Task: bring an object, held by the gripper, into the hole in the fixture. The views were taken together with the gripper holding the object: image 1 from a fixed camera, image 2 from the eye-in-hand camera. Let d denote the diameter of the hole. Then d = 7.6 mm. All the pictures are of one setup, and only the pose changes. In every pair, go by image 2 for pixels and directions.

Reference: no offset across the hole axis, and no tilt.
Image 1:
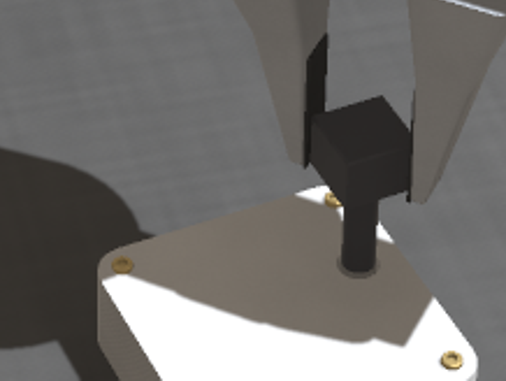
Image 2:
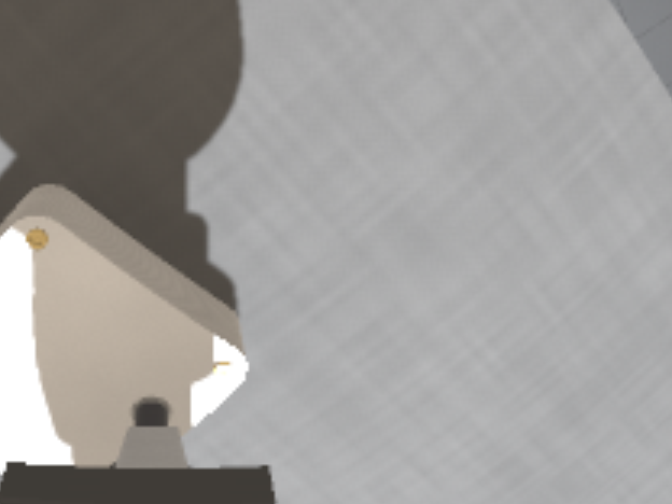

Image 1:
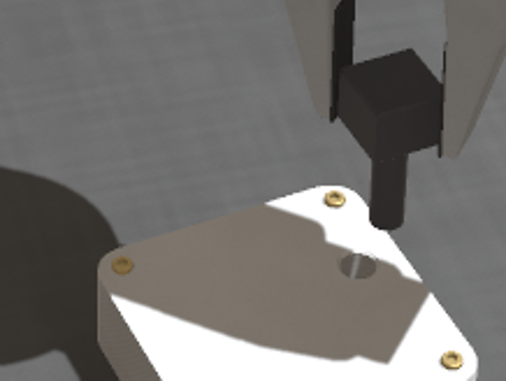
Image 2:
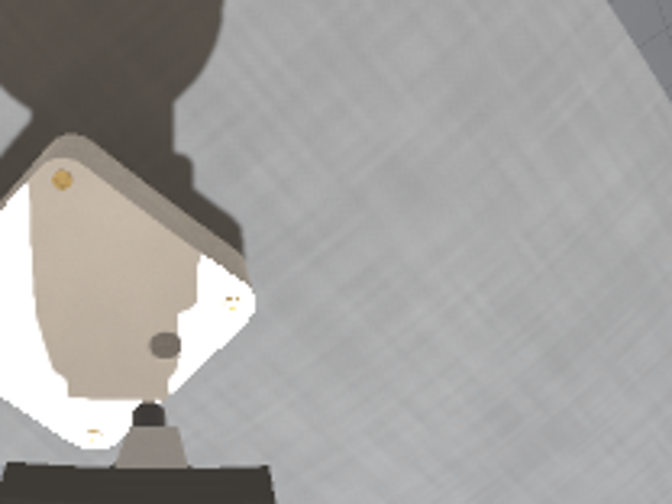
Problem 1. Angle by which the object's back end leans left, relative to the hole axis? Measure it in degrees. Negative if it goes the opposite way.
-0.8
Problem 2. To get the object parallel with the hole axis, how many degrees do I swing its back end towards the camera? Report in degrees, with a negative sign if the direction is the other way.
-0.1
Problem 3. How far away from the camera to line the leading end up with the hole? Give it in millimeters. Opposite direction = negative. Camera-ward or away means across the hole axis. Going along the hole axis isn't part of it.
-7.0
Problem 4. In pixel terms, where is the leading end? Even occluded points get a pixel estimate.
(148, 414)

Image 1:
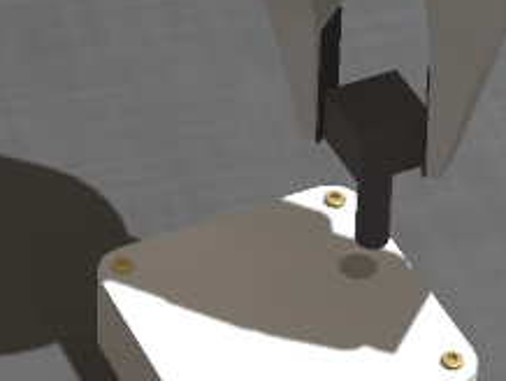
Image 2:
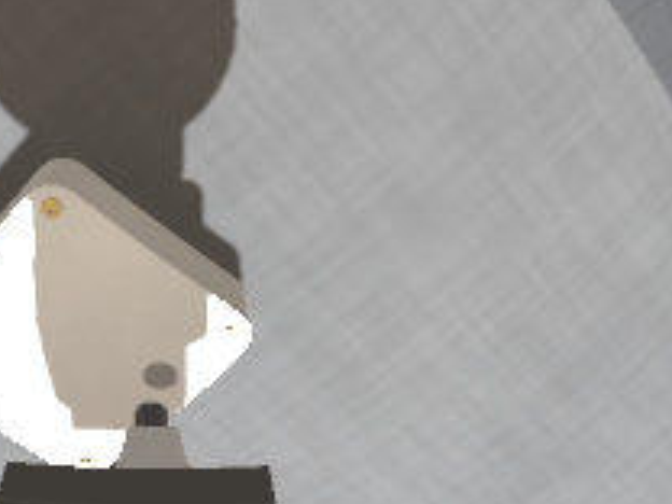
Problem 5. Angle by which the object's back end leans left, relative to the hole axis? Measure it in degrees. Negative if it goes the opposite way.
0.0
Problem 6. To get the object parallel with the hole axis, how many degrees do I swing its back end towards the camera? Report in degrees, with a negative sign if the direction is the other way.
0.0
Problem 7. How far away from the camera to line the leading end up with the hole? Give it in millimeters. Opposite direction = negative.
-3.4
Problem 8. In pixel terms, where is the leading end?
(151, 414)
